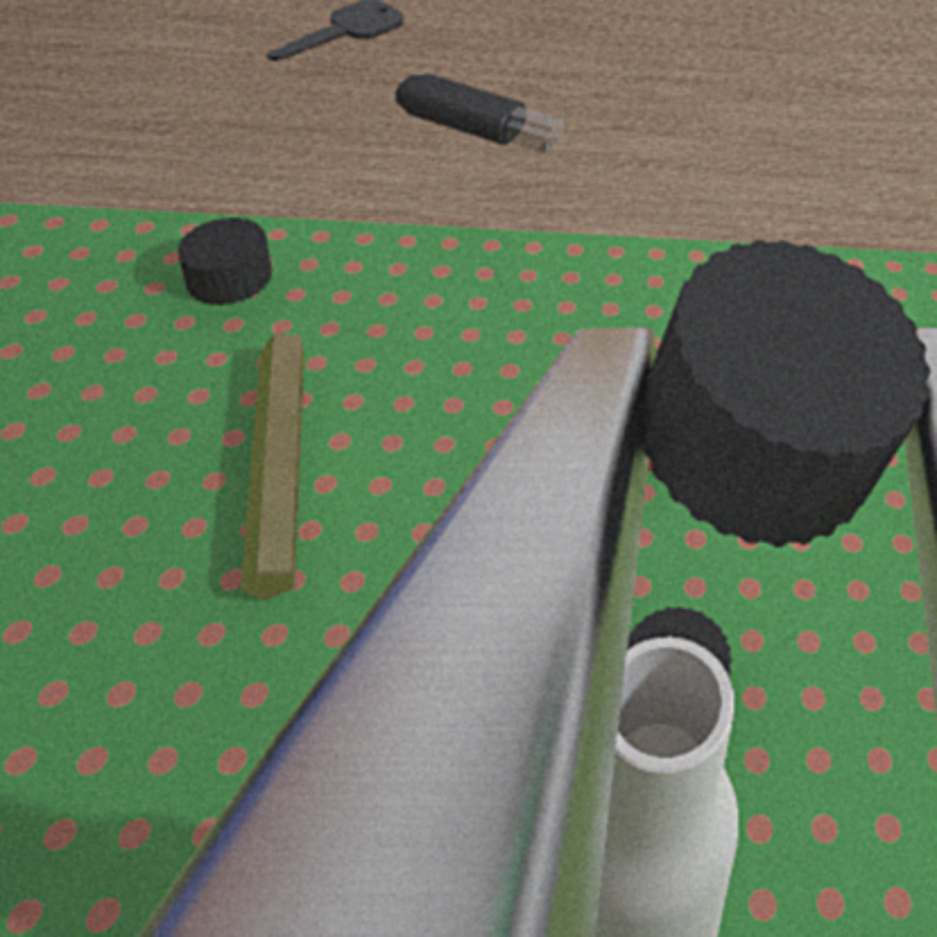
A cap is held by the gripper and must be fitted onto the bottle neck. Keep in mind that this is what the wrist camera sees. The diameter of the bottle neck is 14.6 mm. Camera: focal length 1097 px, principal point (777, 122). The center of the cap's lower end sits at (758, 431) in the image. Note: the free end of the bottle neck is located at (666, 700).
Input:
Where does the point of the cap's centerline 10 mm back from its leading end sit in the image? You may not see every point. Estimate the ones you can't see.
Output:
(795, 357)
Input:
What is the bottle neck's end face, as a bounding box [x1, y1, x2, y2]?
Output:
[598, 636, 733, 771]
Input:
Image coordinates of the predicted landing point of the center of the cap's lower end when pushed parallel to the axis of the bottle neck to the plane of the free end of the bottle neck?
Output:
(713, 709)
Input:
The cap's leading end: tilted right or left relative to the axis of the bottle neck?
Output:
Left
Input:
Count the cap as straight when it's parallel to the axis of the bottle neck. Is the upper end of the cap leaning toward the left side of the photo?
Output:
No
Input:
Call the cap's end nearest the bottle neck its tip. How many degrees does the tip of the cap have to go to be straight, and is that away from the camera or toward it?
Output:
3°, toward the camera
